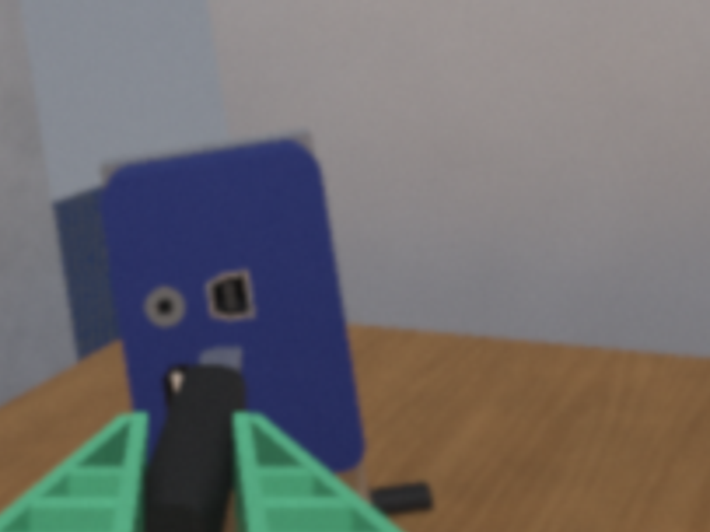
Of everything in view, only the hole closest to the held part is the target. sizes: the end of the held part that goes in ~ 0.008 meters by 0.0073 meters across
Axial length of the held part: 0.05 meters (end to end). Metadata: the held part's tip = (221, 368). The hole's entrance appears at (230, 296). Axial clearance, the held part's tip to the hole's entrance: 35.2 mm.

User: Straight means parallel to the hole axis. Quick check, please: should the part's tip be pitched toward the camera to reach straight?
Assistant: No
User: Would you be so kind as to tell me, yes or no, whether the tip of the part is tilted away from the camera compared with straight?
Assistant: No
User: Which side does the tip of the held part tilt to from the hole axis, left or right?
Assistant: Right
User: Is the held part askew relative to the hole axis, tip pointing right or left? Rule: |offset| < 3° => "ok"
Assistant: Right
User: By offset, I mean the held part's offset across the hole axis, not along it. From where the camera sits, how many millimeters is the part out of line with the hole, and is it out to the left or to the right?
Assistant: 3.3 mm, to the left
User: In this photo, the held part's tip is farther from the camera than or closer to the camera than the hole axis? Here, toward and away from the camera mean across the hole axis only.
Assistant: Farther
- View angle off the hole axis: 17°
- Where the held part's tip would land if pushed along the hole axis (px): (216, 308)
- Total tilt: 10°
